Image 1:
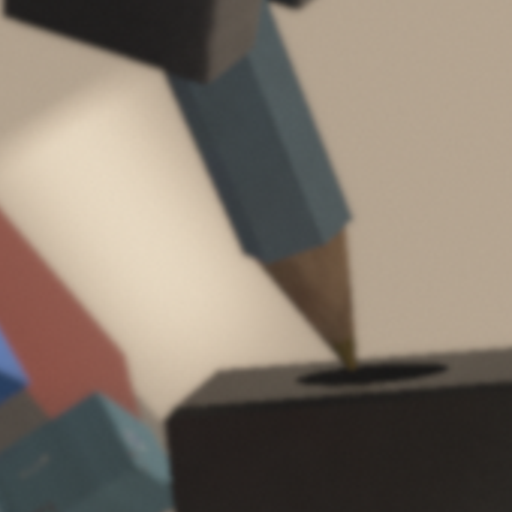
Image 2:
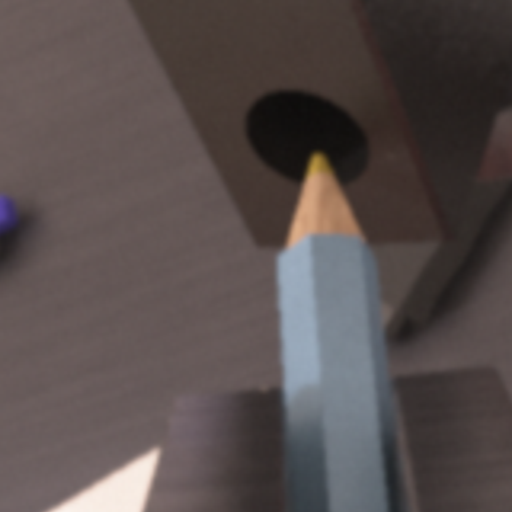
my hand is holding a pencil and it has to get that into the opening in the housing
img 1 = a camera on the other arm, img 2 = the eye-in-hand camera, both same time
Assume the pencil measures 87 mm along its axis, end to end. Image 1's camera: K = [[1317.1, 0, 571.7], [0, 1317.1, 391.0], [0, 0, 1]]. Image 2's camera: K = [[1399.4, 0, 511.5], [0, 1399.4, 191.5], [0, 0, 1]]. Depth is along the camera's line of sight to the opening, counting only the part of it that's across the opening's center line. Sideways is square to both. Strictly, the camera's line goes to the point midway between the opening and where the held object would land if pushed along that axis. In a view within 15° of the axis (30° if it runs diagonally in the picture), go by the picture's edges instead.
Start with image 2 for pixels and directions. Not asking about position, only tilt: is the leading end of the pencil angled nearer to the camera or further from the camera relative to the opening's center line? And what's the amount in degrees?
nearer, 1 degree
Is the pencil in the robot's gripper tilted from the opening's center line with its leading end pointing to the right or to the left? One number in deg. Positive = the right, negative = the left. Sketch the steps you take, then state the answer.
Leading end at [318, 157]
30 mm back along its center line: [345, 473]
If it were straight, that would be at [191, 432]
The difference has a component of 157.7 px to the right
At about 13.63 px/mm, that's 157.7 / 13.63 = 11.6 mm
Its rear end leans asin(11.6 / 30) = 23° that way, so its leading end points to the left
Answer: -23
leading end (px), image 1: [352, 367]
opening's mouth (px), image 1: [372, 373]
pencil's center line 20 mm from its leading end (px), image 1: [245, 111]
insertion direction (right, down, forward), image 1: [0.06, 0.99, 0.16]
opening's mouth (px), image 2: [307, 140]
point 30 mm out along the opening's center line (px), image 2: [177, 412]
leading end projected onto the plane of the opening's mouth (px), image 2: [321, 151]
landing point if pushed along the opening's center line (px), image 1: [353, 376]
